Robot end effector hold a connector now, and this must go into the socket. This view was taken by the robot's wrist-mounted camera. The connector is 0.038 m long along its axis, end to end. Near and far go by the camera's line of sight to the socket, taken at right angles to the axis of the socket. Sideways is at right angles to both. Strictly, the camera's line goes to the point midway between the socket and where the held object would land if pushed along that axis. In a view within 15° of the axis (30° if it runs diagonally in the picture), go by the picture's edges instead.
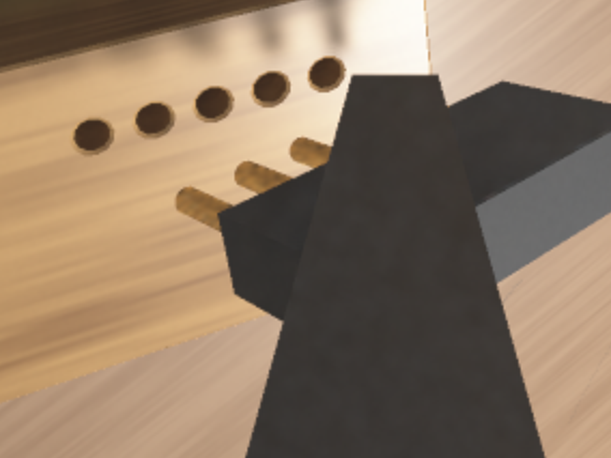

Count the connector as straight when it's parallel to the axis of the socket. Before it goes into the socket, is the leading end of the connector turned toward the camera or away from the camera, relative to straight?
away
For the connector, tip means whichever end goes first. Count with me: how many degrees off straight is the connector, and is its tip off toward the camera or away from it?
6 degrees, away from the camera.
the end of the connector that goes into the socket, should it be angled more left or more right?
right
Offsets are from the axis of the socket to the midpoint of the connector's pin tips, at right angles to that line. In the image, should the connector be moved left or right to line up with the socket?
Left
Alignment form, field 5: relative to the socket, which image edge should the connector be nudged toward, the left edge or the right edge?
Left edge
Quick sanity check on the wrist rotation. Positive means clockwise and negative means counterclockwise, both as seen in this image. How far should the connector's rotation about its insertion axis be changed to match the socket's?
-2°
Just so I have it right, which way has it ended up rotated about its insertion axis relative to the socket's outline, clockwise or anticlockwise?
Clockwise
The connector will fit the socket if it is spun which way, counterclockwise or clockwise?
counterclockwise
